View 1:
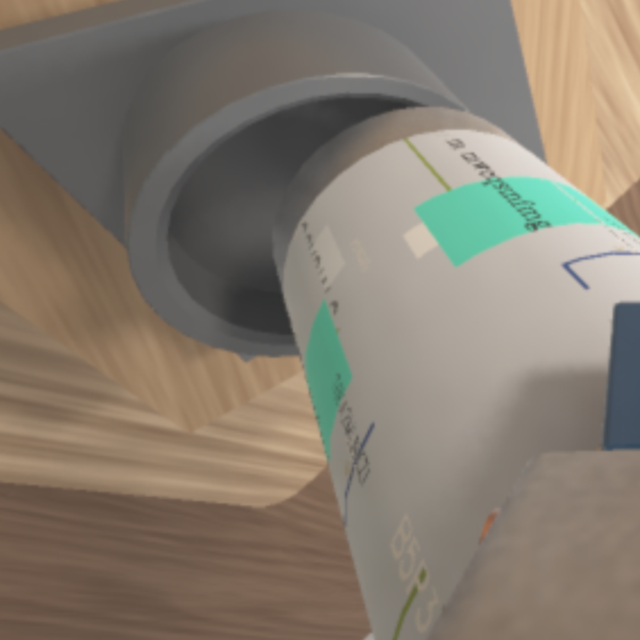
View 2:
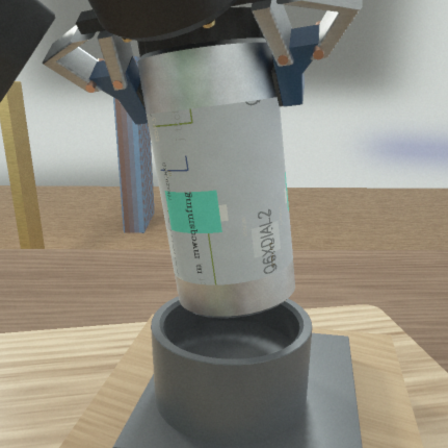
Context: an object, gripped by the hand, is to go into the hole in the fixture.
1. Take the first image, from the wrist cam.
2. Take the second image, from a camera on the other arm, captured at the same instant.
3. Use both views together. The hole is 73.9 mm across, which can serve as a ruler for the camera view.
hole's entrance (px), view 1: (353, 229)
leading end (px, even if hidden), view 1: (419, 224)
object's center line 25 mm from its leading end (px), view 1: (453, 272)
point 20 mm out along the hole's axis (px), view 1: (376, 276)
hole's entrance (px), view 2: (231, 319)
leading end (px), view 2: (237, 293)
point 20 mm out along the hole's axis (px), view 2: (232, 285)
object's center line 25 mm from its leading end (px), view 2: (231, 251)
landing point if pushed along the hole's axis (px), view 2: (237, 307)
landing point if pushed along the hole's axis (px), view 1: (408, 206)

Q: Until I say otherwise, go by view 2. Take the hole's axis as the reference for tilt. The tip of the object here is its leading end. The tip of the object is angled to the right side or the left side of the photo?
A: It is angled to the right side.

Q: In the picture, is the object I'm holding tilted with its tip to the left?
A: No

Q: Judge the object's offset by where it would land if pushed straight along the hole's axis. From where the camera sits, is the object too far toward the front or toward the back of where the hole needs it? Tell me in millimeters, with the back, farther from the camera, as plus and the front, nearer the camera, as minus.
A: +14.5 mm

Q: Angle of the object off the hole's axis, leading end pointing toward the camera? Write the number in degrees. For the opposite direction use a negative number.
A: 2
